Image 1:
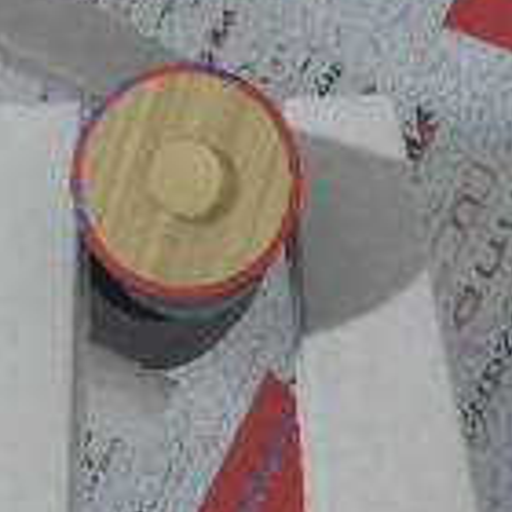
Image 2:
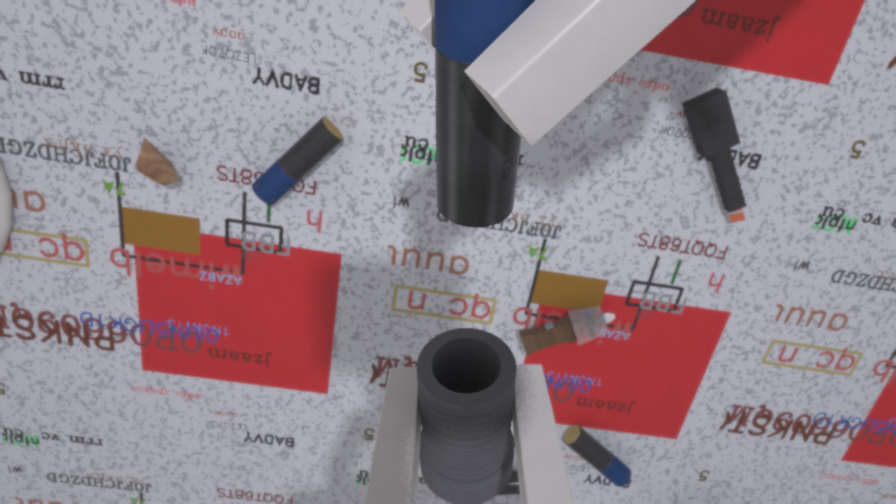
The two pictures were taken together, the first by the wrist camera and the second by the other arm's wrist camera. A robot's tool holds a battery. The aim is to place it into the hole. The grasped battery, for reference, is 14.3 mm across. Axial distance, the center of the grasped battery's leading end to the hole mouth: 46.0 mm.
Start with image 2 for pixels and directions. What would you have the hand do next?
Tilt the battery's back end 3° farther from the camera, pivoting on its tip. Shift the battery 1.6 mm left and 1.1 mm closer to the camera. Then guide it straight in.
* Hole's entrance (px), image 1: (157, 240)
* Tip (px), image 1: (187, 230)
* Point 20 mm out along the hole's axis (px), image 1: (167, 227)
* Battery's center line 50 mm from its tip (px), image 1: (185, 178)
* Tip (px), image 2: (474, 203)
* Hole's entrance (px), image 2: (466, 364)
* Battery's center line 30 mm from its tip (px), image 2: (483, 45)
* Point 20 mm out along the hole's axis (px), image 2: (466, 305)
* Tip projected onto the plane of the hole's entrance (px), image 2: (473, 360)
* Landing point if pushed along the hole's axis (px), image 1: (159, 259)
